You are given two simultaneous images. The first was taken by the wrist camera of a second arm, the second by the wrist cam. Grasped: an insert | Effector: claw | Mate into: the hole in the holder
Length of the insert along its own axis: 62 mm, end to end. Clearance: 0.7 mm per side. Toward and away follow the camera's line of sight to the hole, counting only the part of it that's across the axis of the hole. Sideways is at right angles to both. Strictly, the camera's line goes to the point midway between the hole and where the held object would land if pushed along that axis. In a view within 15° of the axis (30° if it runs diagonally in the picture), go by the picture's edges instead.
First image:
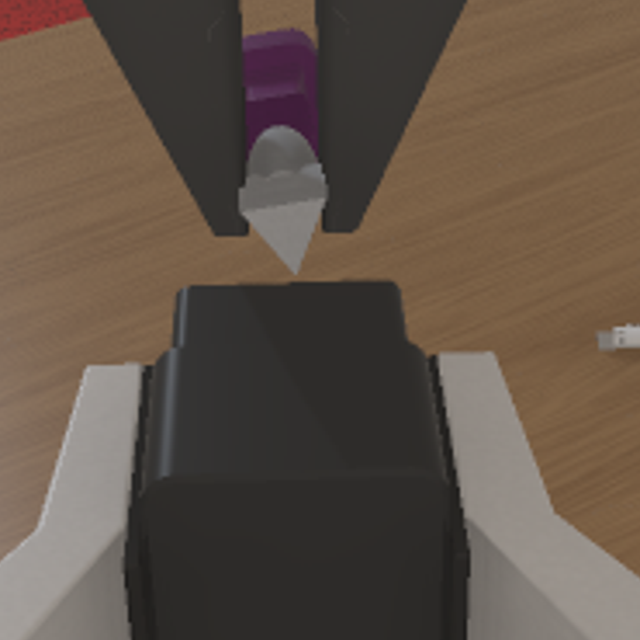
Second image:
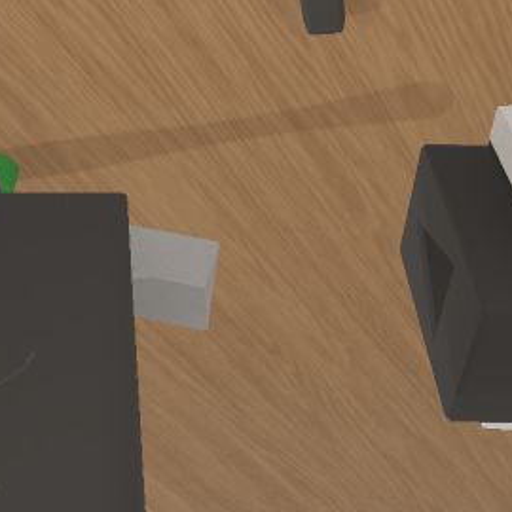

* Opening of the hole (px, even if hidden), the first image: (290, 384)
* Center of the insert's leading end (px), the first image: (287, 228)
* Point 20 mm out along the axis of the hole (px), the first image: (287, 281)
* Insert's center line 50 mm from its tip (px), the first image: (279, 125)
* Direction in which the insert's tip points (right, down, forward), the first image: [0.02, 0.36, -0.93]
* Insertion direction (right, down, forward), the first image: [0.02, 0.54, -0.84]
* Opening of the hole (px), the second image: (433, 274)
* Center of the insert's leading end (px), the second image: (210, 286)
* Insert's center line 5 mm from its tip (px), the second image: (170, 278)
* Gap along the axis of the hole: 27 mm
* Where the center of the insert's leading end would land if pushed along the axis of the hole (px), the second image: (439, 291)
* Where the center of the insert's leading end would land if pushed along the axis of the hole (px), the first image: (292, 363)
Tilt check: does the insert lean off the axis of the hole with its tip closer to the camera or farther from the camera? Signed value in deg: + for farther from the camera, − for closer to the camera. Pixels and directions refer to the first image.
-11.9
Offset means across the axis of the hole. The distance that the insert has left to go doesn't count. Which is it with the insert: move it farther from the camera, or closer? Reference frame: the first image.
Move it farther from the camera, 2 mm.
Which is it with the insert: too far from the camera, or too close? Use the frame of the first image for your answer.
Too close to the camera, 2 mm.
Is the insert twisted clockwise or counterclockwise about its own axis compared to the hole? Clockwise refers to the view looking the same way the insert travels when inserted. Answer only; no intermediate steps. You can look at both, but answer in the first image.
Clockwise
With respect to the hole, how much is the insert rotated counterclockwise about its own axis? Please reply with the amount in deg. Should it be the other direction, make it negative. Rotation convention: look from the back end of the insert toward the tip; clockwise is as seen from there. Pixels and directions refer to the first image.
-7.7
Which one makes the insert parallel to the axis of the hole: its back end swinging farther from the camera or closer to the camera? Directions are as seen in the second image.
Closer
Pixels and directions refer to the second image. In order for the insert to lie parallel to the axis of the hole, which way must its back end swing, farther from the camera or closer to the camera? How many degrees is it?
Closer, 7.6 degrees
